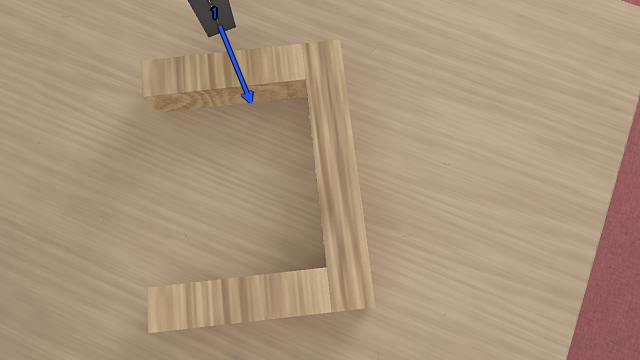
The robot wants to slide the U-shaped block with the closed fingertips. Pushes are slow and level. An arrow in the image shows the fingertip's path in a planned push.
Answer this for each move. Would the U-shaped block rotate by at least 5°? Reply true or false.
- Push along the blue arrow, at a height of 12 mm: false
